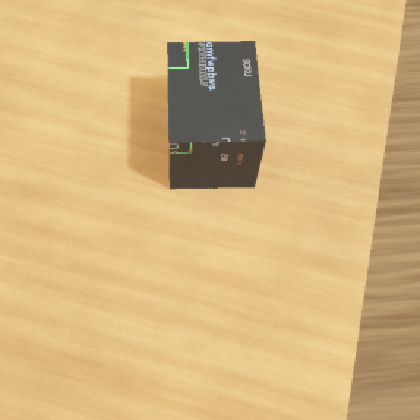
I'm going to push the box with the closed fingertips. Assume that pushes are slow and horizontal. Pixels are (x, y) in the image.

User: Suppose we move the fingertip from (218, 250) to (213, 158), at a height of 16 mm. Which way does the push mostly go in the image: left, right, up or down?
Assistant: up

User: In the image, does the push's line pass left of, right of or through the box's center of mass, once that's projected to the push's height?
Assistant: Through it

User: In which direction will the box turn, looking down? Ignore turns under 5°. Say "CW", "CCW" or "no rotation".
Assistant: no rotation
